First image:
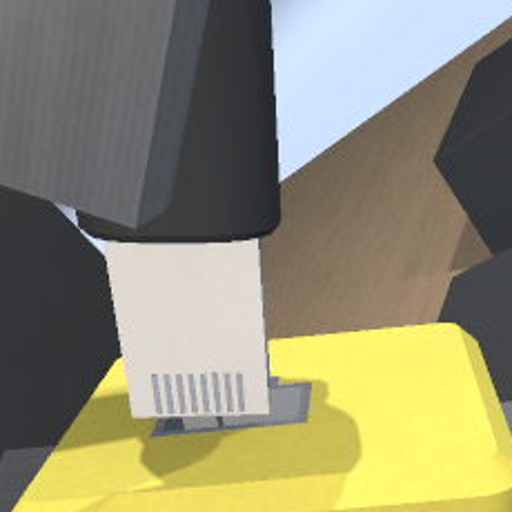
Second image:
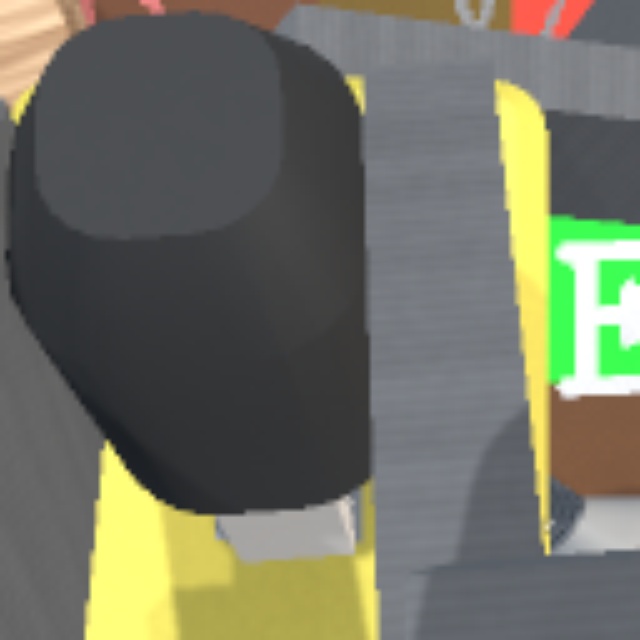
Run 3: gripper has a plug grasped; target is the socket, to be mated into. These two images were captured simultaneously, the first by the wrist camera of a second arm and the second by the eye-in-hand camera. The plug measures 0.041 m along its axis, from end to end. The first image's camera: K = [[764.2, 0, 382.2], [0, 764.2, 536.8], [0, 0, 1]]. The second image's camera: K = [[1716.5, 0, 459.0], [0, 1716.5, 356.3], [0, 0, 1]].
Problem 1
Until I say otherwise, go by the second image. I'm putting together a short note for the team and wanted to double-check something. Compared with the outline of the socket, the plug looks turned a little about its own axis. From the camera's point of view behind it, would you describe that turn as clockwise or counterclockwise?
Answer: Counterclockwise
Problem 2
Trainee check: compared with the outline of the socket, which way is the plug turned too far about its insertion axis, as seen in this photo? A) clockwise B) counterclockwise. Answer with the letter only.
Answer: B
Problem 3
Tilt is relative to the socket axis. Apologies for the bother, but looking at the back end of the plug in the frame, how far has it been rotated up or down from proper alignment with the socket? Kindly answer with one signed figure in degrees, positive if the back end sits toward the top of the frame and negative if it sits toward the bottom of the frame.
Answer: +6°
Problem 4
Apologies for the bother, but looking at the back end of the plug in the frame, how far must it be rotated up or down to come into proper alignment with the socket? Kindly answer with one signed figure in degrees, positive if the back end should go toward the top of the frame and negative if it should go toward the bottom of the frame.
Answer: -6°
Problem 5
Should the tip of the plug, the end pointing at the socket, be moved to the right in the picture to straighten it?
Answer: No
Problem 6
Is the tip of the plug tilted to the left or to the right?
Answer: The tip is tilted to the right.
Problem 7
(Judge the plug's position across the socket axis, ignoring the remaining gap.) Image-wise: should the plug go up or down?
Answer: Up
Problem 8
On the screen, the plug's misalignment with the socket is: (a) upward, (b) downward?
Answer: (b) downward
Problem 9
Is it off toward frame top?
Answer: No
